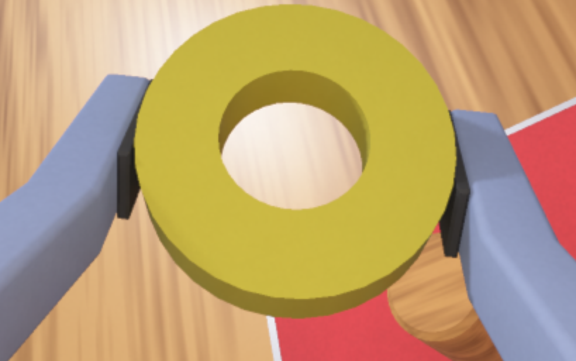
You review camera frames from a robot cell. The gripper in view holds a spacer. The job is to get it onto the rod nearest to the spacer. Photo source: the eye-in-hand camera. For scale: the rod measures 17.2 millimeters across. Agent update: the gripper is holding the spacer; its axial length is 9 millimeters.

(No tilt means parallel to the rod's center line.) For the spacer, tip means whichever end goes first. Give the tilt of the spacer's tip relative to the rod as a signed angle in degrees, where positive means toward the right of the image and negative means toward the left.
-33°
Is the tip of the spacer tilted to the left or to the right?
The tip is tilted to the left.
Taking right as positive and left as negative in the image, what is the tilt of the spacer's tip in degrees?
-33°
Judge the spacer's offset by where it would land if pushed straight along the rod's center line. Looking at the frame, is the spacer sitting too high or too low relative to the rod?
Too high
